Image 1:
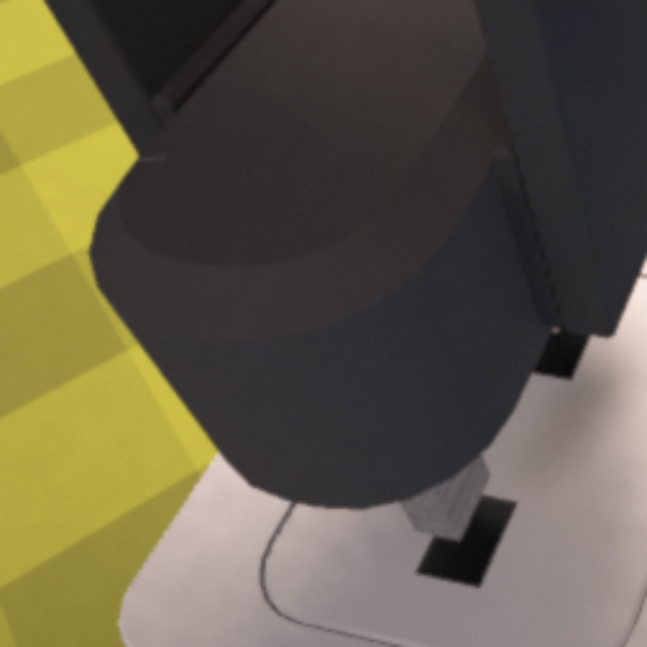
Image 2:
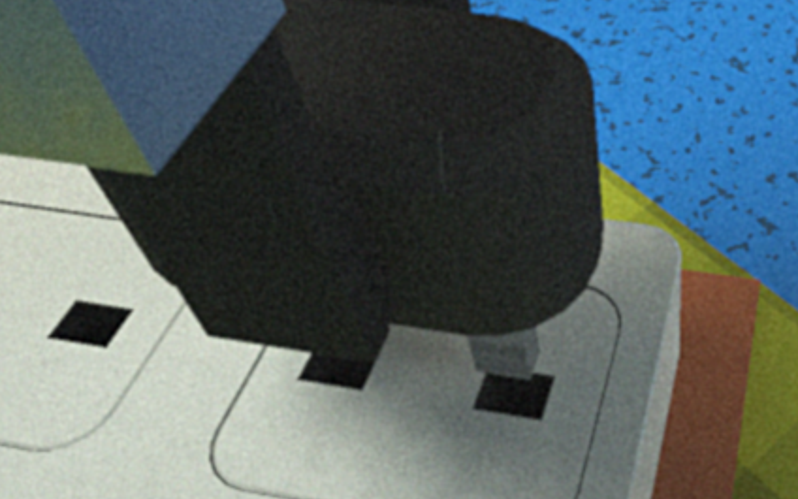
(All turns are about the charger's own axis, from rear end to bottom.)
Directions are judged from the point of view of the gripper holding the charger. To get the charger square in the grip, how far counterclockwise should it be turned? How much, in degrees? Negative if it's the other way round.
0.0
